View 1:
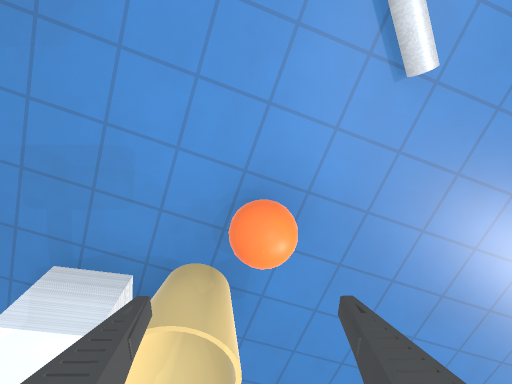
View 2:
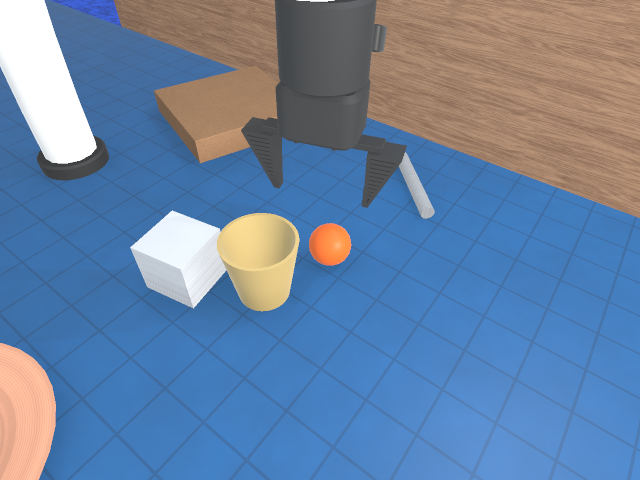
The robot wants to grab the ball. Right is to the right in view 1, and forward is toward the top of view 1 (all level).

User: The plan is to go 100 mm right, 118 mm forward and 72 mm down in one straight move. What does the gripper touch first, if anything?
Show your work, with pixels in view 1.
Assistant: Path of the gripper's tip: (246, 305) to (421, 43)
Height above the table: 92 mm to 20 mm
Nothing is in the way.
Answer: Nothing
